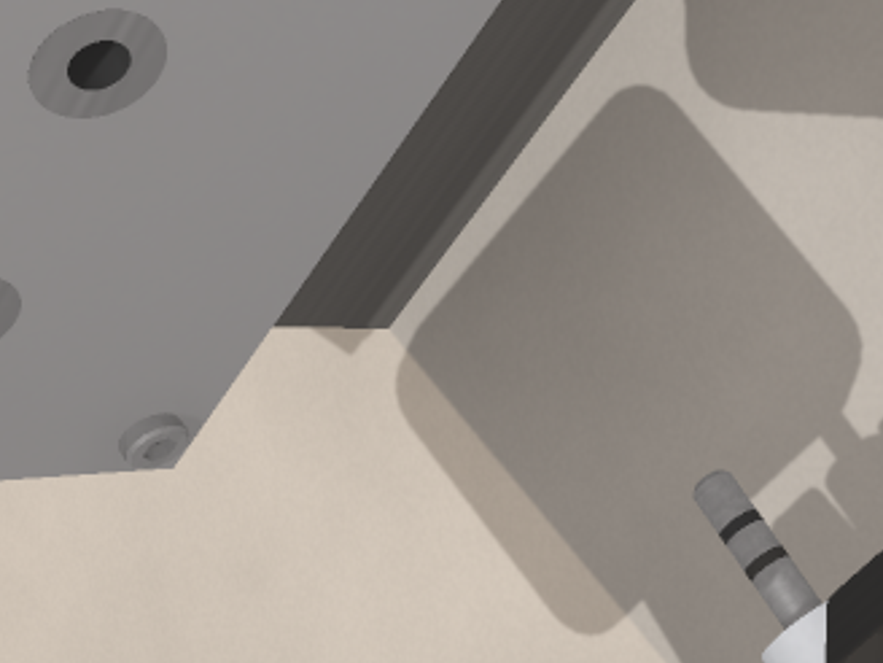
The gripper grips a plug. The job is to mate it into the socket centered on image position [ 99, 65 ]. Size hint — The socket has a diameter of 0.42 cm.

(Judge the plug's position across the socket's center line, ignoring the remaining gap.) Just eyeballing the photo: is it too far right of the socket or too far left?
It's too far right.

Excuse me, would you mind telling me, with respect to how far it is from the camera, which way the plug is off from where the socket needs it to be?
Too far from the camera

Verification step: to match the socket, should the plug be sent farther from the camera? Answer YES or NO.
NO

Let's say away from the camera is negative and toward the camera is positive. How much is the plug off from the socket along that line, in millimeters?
-25.7 mm
